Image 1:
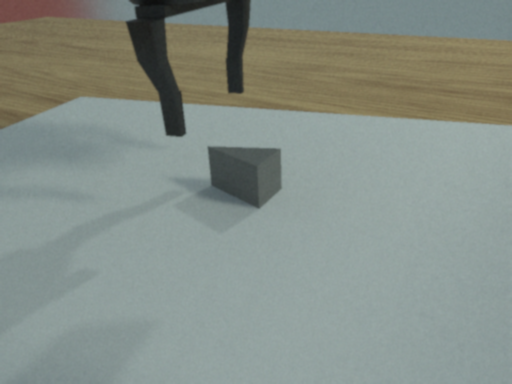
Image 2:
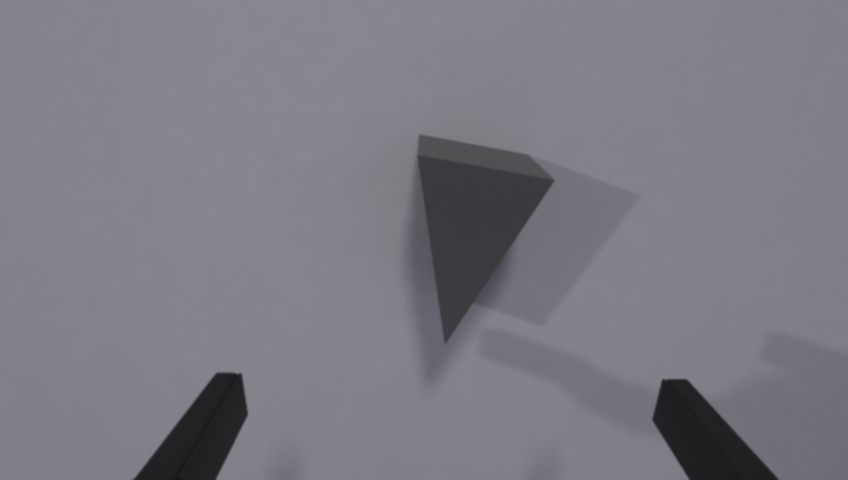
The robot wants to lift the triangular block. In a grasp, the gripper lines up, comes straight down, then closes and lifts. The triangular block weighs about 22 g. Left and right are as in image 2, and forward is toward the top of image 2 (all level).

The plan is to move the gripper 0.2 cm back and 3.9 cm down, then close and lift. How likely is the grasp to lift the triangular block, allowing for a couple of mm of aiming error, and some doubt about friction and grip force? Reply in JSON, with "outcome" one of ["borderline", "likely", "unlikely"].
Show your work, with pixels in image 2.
Open fingertips: (293, 310) and (592, 314)
Their height above the table: 1.7 cm
Way in: clear.
The fingers overlap it by 1.3 cm from their tips.
Width at the pads: 0.4 cm
Once gripped, the pads press on it about 20° from head-on.
Weight: about 22 g
Center of mass: (466, 213), 2.9 cm horizontally from the middle of where it's gripped
The pads can hold that.
Answer: {"outcome": "likely"}

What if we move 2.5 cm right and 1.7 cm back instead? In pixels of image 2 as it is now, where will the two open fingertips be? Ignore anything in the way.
(366, 454) and (753, 459)

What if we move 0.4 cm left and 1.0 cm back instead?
(231, 430) and (628, 435)

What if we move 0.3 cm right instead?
(259, 394) and (670, 399)

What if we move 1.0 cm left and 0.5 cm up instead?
(185, 409) and (616, 415)

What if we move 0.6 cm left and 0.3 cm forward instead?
(212, 381) and (628, 387)

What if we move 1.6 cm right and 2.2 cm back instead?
(328, 471) and (708, 476)
